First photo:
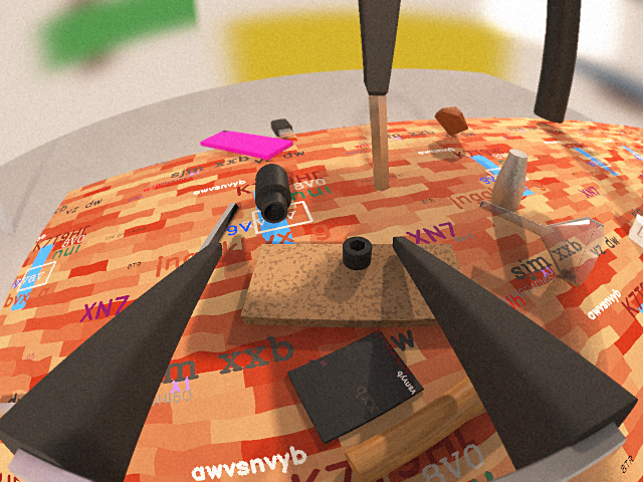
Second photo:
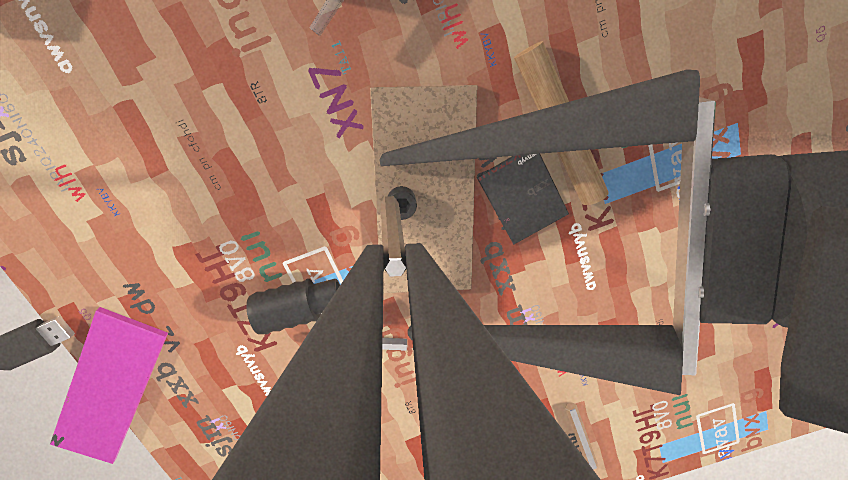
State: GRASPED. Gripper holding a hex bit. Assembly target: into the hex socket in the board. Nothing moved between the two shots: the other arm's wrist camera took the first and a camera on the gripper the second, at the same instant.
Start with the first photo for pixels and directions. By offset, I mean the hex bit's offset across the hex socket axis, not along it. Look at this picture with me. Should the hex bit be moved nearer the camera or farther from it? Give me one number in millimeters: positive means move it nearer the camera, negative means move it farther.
+7 mm
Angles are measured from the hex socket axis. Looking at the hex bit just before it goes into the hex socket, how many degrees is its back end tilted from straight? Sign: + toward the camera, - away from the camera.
+2°
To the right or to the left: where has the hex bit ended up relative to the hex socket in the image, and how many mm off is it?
To the right, 9 mm
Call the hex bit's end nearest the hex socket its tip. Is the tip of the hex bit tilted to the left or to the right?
The tip is tilted to the right.
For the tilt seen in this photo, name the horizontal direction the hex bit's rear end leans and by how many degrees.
Left, 5°
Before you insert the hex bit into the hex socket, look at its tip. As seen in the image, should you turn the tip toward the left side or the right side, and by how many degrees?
The left side, 5 degrees
